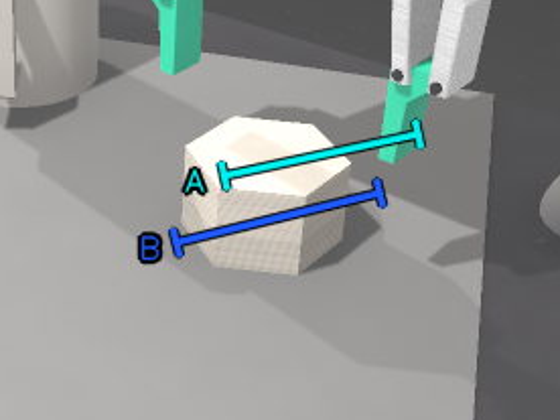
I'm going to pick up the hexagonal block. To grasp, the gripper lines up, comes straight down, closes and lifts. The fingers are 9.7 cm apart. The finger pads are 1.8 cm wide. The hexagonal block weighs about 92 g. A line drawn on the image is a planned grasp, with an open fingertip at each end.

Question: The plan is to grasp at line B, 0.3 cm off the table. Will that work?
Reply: Yes.
